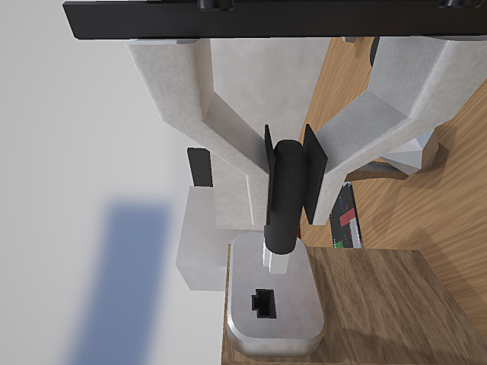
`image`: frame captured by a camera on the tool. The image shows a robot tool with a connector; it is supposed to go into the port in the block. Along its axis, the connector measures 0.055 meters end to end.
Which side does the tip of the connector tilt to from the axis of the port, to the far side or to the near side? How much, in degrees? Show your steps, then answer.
Tip at (276, 261)
50 mm back along its center line: (288, 161)
If it were straight, that would be at (298, 160)
The difference has a component of 2.3 px to the near side
At about 1.65 px/mm, that's 2.3 / 1.65 = 1.4 mm
Its rear end leans asin(1.4 / 50) = 2° that way, so its tip points to the far side
Answer: far side, 2°
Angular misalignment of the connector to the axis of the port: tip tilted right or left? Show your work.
Tip at (276, 261)
50 mm back along its center line: (288, 161)
If it were straight, that would be at (298, 160)
The difference has a component of 9.5 px left
At about 3.4 px/mm, that's 9.5 / 3.4 = 2.8 mm
Its rear end leans asin(2.8 / 50) = 3° that way, so its tip points right
Answer: right
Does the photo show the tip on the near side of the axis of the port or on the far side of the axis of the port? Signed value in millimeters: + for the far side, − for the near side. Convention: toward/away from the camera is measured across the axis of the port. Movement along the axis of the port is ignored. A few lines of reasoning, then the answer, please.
Tip at (276, 261), port at (265, 303)
Gap along the axis ≈ 28.6 mm
Pushed straight in, it lands at (268, 297)
Its miss has a component of 6.6 px to the far side
Scale that way ≈ 1.96 px/mm
Offset = 6.6 / 1.96 = 3.4 mm
Answer: 3.4
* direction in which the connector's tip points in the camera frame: [0.01, 0.80, 0.60]
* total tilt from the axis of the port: 4°
